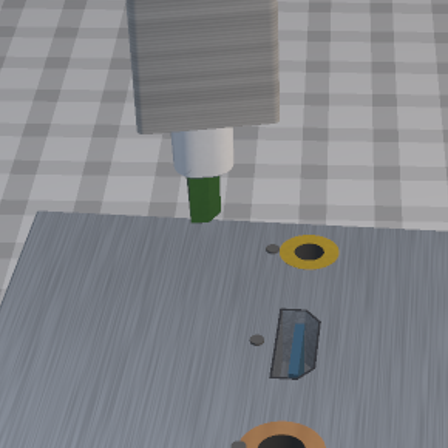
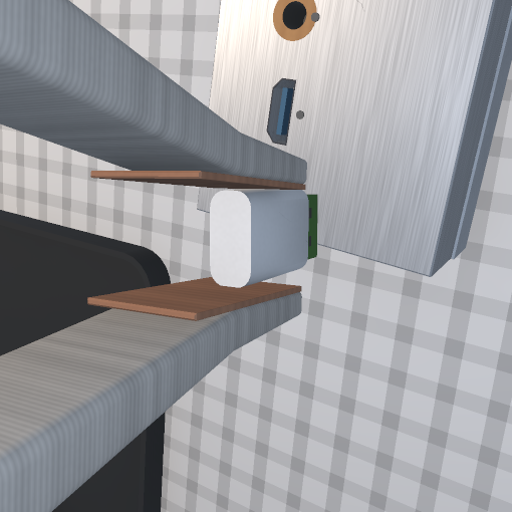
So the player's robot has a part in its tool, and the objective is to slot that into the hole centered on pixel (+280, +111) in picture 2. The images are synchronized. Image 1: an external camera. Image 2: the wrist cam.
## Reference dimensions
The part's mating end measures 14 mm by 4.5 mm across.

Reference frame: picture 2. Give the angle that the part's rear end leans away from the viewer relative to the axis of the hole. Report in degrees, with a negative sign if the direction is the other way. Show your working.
If it were straight, the part would be seen about 27° from end-on
It's seen about 25° from end-on
Its rear end leans 27 - 25 = 2° toward the viewer, so its tip points away from the viewer
Answer: -2
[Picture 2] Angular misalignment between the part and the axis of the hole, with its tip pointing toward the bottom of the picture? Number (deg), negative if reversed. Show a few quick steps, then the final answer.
Tip at (308, 225)
30 mm back along its center line: (239, 237)
If it were straight, that would be at (237, 250)
The difference has a component of 13.0 px toward the top of the picture
At about 5.5 px/mm, that's 13.0 / 5.5 = 2.4 mm
Its rear end leans asin(2.4 / 30) = 5° that way, so its tip points toward the bottom of the picture
Answer: +5
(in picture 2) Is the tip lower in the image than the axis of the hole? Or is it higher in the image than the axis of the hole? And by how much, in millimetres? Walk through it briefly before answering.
Tip at (308, 225), hole at (280, 111)
Gap along the axis ≈ 8.5 mm
Pushed straight in, it lands at (323, 219)
Its miss has a component of 113.5 px toward the bottom of the picture
Scale that way ≈ 4.2 px/mm
Offset = 113.5 / 4.2 = 27.0 mm
Answer: 27.0 mm lower
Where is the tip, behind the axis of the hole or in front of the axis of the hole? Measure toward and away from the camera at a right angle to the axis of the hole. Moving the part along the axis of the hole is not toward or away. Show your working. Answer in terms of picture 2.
Picture 2: tip at (308, 225), hole at (280, 111)
Picture 1: tip at (203, 194), hole at (296, 343)
Let g be the gap along the axis, d the offset away from picture 2's camera, and s the offset downward in picture 2
s ≈ 27.1 mm
In picture 2 it looks -7.4 mm out along the axis: 0.47 g + 0.86 d - 0.18 s = -7.4
In picture 1 it looks 21.6 mm out along the axis: 0.79 g + 0.15 d + 0.59 s = 21.6
Solving: g = 8.5 mm, d = -7.6 mm
Answer: in front
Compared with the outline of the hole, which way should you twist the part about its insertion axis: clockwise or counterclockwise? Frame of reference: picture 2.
Twist it clockwise.
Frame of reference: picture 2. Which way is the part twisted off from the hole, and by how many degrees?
Counterclockwise, 11°
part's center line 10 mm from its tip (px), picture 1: (201, 138)
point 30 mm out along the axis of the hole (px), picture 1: (296, 156)
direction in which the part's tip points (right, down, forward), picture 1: [0.01, 0.87, 0.50]
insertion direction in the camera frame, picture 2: [0.51, -0.16, 0.85]
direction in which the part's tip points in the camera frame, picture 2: [0.50, -0.08, 0.86]
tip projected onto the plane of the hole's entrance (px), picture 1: (204, 241)
